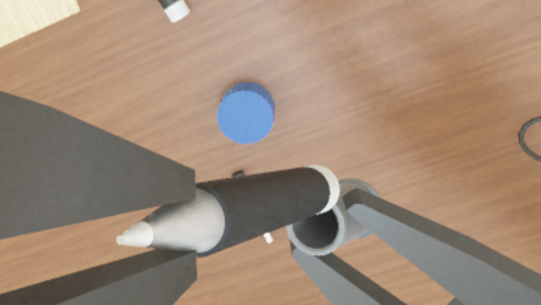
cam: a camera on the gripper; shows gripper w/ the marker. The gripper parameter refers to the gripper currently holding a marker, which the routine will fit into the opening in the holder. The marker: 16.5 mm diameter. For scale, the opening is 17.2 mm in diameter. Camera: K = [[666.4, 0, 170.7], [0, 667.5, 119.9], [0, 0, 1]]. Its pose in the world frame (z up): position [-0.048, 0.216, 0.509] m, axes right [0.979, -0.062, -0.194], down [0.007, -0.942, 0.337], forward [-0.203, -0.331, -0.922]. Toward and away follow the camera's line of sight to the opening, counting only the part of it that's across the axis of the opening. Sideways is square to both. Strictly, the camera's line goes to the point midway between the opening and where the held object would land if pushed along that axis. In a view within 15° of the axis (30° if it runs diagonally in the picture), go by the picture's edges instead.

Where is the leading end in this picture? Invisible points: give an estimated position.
(316, 188)
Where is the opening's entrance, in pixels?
(313, 224)
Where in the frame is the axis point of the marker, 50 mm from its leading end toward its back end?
(266, 201)
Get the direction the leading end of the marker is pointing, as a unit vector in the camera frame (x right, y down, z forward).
[0.48, 0.02, 0.88]
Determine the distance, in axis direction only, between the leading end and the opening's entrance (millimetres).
0.7 mm
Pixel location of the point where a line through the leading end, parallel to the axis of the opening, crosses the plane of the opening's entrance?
(317, 188)
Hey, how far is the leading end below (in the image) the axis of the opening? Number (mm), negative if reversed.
-11.3
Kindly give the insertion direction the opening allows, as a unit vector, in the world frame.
[0.36, -0.29, -0.89]
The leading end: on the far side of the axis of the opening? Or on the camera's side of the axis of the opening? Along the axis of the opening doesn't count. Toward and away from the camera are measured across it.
Camera's side
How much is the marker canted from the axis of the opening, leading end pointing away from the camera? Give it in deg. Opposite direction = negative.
5
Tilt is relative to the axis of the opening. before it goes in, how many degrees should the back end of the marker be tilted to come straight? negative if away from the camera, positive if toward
-5°
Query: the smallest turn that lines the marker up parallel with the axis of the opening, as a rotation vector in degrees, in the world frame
[2, -4, 2]
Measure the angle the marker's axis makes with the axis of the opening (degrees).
5°
